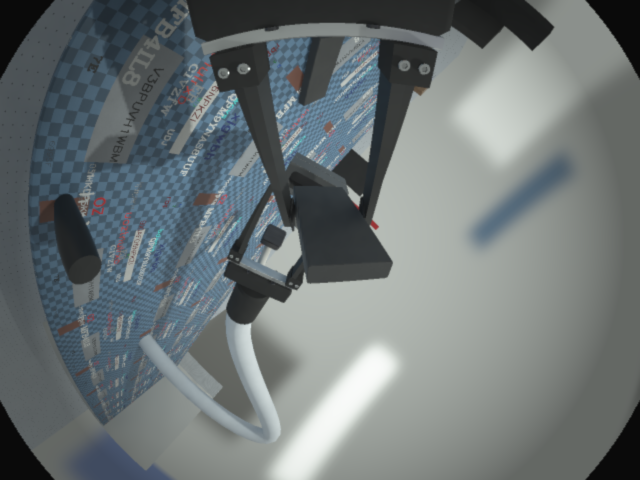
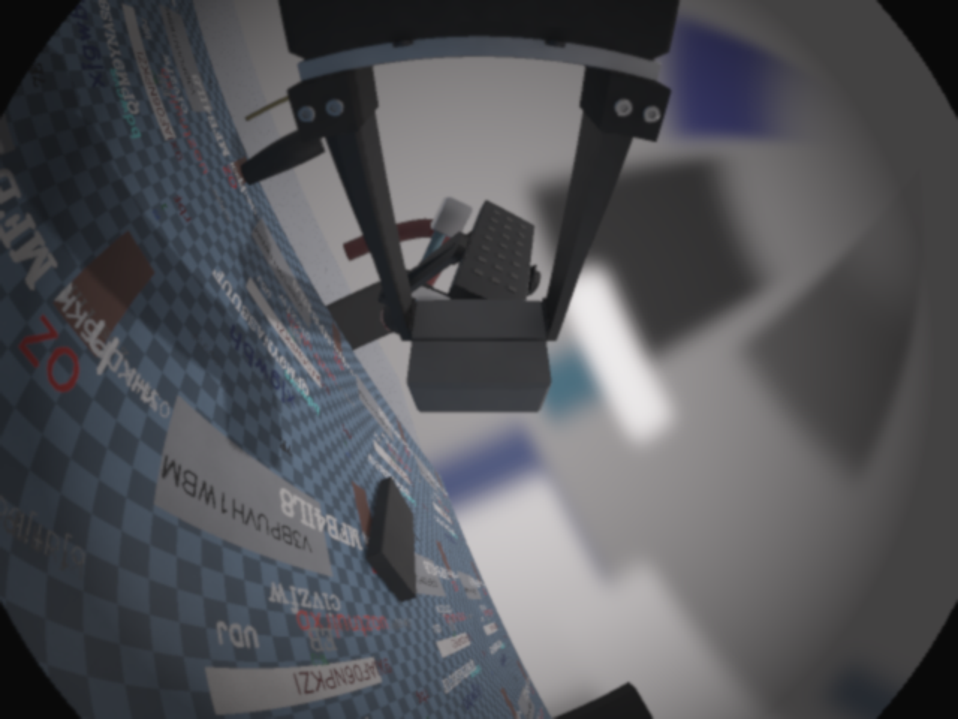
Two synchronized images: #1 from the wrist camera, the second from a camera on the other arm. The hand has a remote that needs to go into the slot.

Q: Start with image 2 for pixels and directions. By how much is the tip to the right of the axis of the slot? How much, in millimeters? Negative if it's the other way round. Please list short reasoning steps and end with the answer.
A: Tip at x=485, y=307, slot at x=478, y=317
Gap along the axis ≈ 10.7 mm
Pushed straight in, it lands at x=485, y=322
Its miss has a component of 6.8 px to the right
Scale that way ≈ 1.9 px/mm
Offset = 6.8 / 1.9 = 3.6 mm
Final answer: 3.6
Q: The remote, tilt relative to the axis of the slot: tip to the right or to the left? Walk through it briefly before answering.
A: Tip at x=485, y=307
50 mm back along its center line: x=498, y=255
If it were straight, that would be at x=484, y=250
The difference has a component of 13.8 px to the right
At about 1.53 px/mm, that's 13.8 / 1.53 = 9.0 mm
Its tail end leans asin(9.0 / 50) = 10° that way, so its tip points to the left
Final answer: Left
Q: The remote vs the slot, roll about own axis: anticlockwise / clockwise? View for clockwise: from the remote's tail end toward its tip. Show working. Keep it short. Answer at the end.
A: Across its tip, its midline runs from x=449, y=290 to x=519, y=324
Matched to the slot, that would run from x=446, y=302 to x=525, y=313
So it's rolled about 25° anticlockwise
Final answer: Anticlockwise
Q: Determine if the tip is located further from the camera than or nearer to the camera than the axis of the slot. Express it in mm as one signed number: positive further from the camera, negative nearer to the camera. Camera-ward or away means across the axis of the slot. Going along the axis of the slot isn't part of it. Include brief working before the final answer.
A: Image 2: tip at x=485, y=307, slot at x=478, y=317
Image 1: tip at x=318, y=192, slot at x=312, y=190
Let g be the gap along the axis, d the offset away from image 2's camera, and s the offset to the right in image 2
s ≈ 3.6 mm
In image 2 it looks 5.6 mm out along the axis: 0.77 g - 0.63 d + 0.01 s = 5.6
In image 1 it looks 1.3 mm out along the axis: 0.35 g - 0.87 d + 0.36 s = 1.3
Solving: g = 10.8 mm, d = 4.3 mm
Final answer: 4.3
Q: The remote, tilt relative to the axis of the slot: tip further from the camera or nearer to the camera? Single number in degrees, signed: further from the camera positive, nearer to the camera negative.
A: -4
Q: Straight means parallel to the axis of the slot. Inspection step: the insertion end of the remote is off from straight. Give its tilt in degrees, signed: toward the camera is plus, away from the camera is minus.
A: 4°
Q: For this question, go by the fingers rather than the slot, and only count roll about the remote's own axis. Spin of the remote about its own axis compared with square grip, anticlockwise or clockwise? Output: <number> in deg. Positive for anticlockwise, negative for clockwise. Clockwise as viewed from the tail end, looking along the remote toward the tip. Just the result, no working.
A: -7
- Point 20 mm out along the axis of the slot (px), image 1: x=311, y=198
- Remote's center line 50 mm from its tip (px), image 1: x=330, y=220
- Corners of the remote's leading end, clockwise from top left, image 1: x=292, y=185, x=343, y=186, x=341, y=199, x=292, y=198
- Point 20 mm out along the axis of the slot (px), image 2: x=478, y=290
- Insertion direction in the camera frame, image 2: [0.00, 0.85, -0.53]
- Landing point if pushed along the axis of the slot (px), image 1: x=318, y=188
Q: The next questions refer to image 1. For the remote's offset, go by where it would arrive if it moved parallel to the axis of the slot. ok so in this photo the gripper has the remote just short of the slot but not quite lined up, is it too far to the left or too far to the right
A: too far to the right
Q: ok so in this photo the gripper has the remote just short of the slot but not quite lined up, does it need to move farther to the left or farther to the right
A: farther to the left
